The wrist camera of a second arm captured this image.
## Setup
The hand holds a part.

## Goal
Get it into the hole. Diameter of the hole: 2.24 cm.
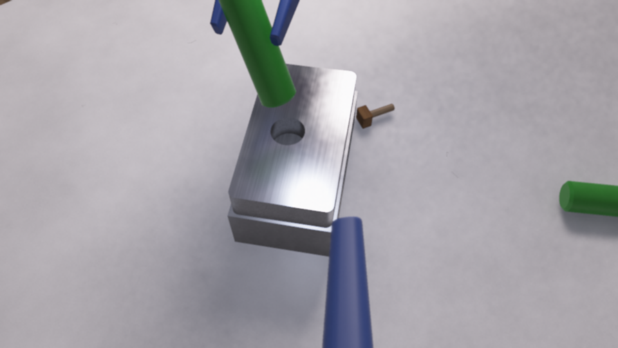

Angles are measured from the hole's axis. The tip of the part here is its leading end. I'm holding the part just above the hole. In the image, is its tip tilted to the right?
Yes
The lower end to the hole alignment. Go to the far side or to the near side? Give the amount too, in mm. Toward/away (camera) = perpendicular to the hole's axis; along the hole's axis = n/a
far side, 1.5 mm
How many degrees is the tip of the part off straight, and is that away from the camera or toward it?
28°, toward the camera
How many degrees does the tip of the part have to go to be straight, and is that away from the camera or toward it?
28°, away from the camera
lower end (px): [279, 100]
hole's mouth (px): [287, 131]
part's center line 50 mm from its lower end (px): [247, 18]
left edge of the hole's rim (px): [270, 132]
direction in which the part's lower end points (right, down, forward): [0.32, 0.82, 0.48]
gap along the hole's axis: 32.3 mm
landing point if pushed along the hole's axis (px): [282, 133]
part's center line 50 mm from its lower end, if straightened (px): [274, 35]
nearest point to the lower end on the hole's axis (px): [285, 97]
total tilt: 32°
